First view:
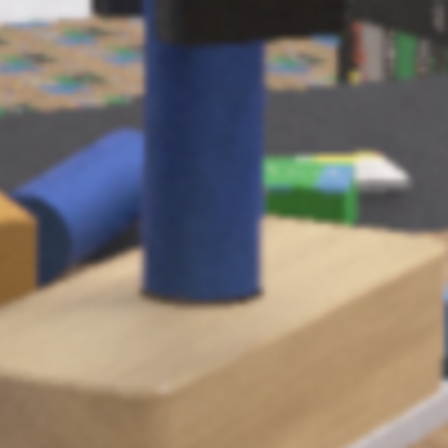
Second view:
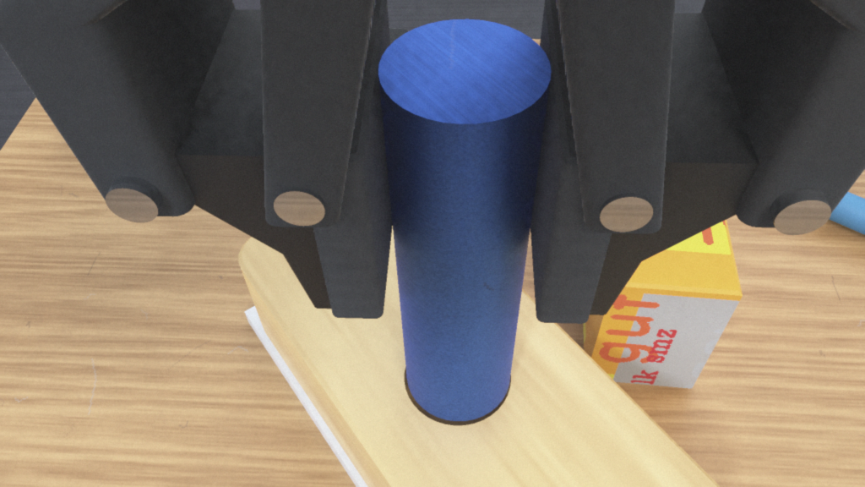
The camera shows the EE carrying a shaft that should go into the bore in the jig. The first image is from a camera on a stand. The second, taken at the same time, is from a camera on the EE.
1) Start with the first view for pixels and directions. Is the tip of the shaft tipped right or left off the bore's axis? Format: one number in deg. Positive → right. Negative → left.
0
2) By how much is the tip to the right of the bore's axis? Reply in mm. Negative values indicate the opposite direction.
0.0
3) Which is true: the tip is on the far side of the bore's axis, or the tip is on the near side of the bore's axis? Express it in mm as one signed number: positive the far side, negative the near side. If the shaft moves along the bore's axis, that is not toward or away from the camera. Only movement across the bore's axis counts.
+0.2
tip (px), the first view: [201, 284]
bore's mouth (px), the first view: [201, 291]
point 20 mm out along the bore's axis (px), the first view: [203, 153]
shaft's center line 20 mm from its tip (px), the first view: [203, 146]
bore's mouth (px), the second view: [457, 375]
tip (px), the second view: [458, 373]
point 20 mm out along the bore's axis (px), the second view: [458, 307]
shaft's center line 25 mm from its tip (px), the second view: [460, 283]
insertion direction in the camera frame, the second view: [0.02, 0.65, 0.76]
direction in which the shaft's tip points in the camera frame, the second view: [0.01, 0.64, 0.76]
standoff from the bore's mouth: 1.0 mm
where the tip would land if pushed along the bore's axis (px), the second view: [458, 376]
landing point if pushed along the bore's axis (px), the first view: [201, 291]
